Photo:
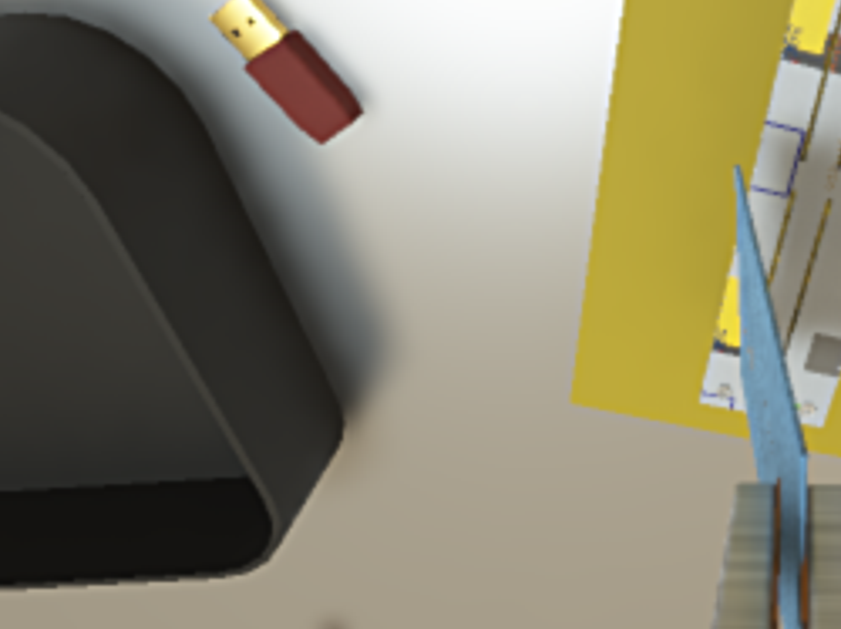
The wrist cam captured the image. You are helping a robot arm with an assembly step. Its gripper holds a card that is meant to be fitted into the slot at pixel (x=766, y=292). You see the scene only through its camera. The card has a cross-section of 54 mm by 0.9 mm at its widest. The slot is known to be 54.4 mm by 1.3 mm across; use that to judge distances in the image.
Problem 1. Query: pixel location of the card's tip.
(740, 280)
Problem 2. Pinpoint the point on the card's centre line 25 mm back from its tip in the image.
(753, 348)
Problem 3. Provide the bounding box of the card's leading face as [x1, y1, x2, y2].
[735, 170, 744, 374]
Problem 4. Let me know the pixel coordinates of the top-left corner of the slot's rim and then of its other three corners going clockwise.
(790, 194), (795, 195), (746, 378), (741, 377)
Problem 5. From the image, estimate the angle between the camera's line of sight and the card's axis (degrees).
32
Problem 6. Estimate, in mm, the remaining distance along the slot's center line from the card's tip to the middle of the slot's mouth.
18.4 mm
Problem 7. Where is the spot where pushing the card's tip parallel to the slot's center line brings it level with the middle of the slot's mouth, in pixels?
(744, 240)
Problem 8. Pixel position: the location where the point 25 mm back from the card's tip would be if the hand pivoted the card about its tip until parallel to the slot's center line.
(733, 344)
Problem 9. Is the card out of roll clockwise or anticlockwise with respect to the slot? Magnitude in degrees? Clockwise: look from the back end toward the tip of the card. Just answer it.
13 deg anticlockwise
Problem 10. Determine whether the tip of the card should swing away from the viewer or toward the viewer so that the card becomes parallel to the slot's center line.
away
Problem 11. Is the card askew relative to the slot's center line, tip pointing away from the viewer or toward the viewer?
toward
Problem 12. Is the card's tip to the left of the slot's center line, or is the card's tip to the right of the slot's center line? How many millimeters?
6.3 mm left
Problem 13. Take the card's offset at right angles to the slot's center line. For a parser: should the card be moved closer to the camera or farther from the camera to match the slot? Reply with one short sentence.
It should be moved farther from the camera.
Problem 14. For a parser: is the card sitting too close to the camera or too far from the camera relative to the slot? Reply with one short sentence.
It is too close to the camera.
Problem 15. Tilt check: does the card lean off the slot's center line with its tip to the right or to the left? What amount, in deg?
9 deg left
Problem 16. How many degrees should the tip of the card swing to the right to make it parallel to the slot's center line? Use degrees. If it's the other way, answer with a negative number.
9
